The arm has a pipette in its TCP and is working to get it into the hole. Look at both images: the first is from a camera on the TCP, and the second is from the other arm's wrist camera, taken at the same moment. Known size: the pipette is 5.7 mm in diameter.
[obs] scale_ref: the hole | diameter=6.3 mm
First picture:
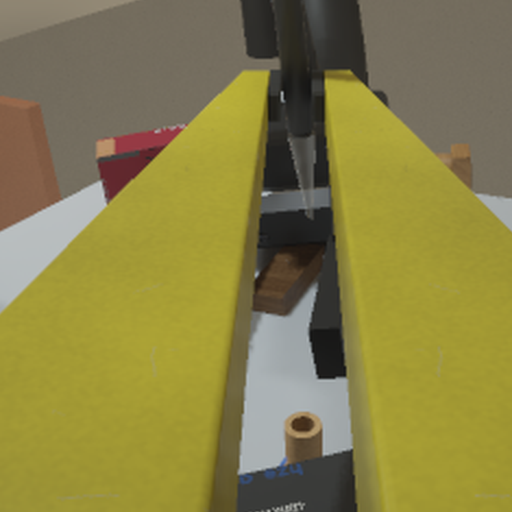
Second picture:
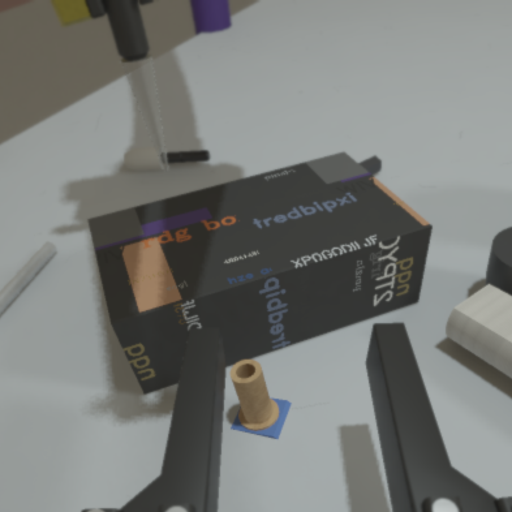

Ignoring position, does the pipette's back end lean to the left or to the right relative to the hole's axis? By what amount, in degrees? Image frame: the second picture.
Right, 4°

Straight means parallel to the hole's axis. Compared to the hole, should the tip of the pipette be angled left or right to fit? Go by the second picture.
Right.
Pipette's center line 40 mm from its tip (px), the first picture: [291, 40]
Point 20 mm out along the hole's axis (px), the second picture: [230, 322]
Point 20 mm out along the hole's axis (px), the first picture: [300, 370]
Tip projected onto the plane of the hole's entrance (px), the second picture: [234, 373]
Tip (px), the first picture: [310, 217]
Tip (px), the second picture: [166, 170]
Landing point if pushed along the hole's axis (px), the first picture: [316, 423]
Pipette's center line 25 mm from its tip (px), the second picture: [126, 24]
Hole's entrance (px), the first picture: [302, 424]
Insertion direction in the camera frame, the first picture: [0.03, 0.95, 0.31]
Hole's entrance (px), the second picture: [245, 371]
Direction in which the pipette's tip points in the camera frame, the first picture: [0.10, 0.95, 0.31]
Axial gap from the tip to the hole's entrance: 64 mm
